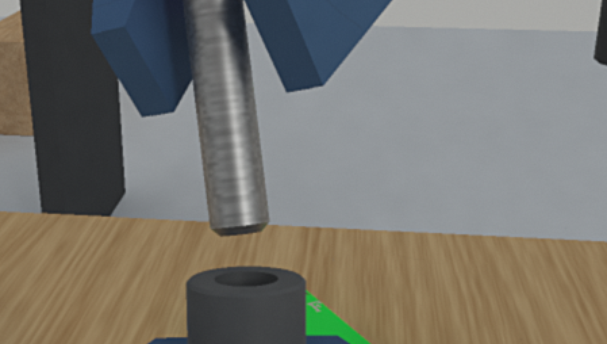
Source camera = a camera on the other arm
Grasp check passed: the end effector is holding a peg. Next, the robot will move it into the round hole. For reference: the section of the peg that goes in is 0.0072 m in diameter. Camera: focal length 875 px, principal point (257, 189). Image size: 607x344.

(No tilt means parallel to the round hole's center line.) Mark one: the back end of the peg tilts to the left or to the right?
left

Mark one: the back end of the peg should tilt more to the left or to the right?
right

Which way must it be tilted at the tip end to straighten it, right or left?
left

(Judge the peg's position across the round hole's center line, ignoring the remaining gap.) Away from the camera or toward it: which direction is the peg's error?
Toward the camera.

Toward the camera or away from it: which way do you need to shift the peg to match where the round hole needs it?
Away

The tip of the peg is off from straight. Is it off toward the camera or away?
toward
